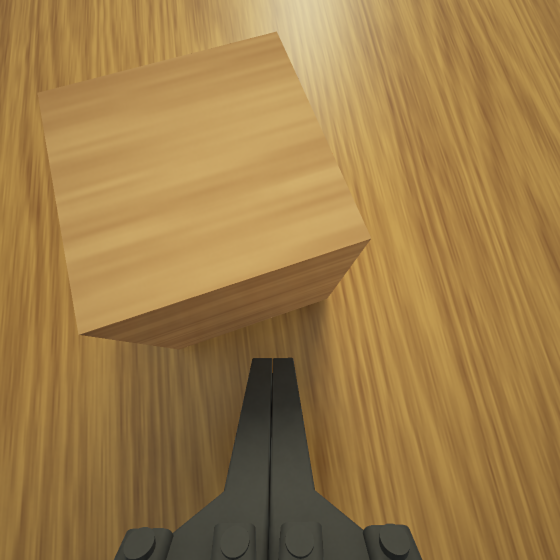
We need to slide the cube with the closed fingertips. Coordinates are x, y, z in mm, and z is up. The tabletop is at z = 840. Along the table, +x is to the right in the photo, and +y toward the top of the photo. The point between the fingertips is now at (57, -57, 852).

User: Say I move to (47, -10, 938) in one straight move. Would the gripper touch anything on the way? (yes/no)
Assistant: yes

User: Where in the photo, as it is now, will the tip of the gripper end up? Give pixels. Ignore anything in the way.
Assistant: (169, 12)

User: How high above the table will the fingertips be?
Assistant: 98 mm

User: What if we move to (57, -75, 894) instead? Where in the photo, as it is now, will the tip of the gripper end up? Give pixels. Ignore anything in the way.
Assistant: (268, 491)
